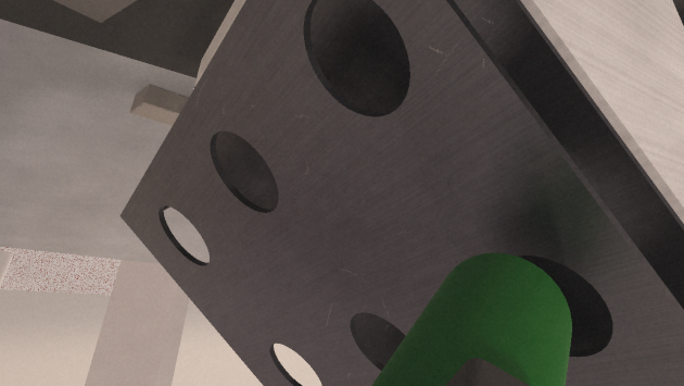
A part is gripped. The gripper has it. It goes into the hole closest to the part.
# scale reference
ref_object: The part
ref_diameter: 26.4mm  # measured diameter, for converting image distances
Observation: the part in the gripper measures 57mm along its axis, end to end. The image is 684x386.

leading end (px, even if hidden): [504, 312]
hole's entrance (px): [548, 307]
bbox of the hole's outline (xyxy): [491, 255, 613, 356]
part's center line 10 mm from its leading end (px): [491, 346]
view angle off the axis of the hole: 52.8°
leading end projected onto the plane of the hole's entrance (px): [521, 282]
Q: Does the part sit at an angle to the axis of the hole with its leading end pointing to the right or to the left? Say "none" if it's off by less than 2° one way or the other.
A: left
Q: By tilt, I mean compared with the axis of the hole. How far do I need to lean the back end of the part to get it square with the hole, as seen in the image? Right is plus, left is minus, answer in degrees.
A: -5.6°
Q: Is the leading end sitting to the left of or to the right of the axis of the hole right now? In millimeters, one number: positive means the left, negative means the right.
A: +7.2
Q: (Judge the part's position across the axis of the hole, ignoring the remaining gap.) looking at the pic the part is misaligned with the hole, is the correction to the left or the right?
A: to the right
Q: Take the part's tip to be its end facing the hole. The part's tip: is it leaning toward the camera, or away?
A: away
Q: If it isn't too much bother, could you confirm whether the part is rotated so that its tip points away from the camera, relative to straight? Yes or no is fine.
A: Yes
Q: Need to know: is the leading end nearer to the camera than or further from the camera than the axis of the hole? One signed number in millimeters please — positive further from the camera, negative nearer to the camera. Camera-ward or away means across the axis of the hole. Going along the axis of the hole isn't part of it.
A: -2.4
